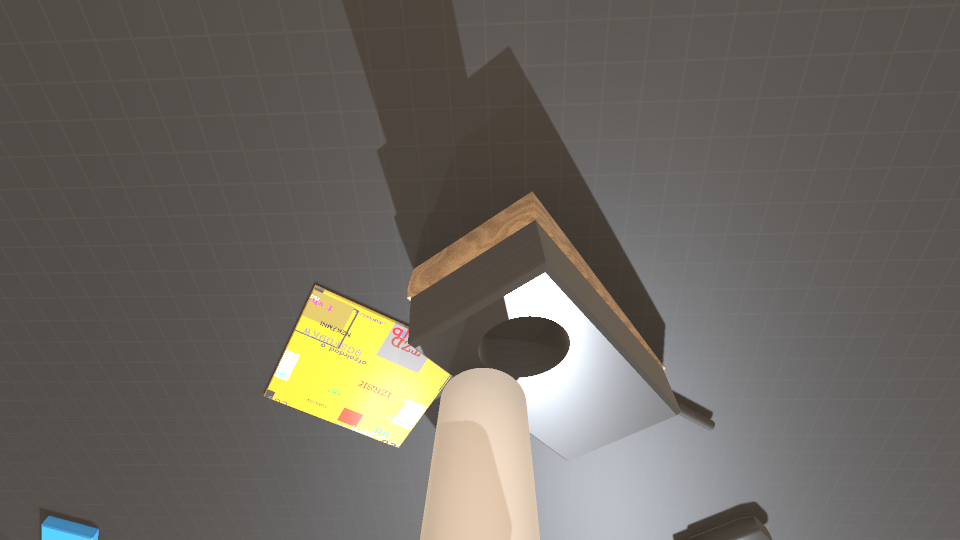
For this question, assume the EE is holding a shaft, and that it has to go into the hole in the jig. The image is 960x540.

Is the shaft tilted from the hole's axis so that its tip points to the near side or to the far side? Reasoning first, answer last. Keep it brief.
If it were straight, the shaft would be seen about 55° from end-on
It's seen about 38° from end-on
Its rear end leans 55 - 38 = 17° to the near side, so its tip points to the far side
=> Far side

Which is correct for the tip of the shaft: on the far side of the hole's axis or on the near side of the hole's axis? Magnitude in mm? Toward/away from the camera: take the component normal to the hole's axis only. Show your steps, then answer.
Tip at (483,403), hole at (524,348)
Gap along the axis ≈ 5.5 mm
Pushed straight in, it lands at (482,388)
Its miss has a component of 35.2 px to the far side
Scale that way ≈ 2.1 px/mm
Offset = 35.2 / 2.1 = 16.8 mm
=> 16.8 mm to the far side

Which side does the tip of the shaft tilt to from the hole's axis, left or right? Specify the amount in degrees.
3° right

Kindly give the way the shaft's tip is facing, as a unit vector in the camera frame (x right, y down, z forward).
[0.01, -0.39, 0.92]

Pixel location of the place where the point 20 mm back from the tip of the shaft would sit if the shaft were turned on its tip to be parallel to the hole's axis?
(488,466)

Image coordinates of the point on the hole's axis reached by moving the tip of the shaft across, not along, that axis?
(526,363)

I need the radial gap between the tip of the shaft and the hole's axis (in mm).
21.8
